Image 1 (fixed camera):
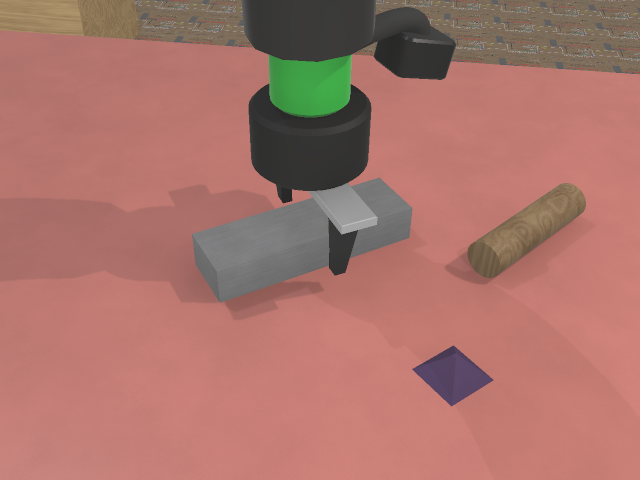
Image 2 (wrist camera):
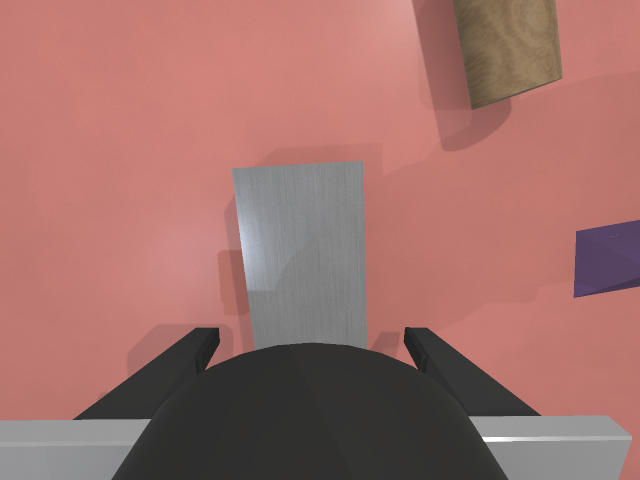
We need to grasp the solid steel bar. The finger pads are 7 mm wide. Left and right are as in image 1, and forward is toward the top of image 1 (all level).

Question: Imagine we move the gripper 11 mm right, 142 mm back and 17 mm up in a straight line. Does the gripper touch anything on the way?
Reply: Yes
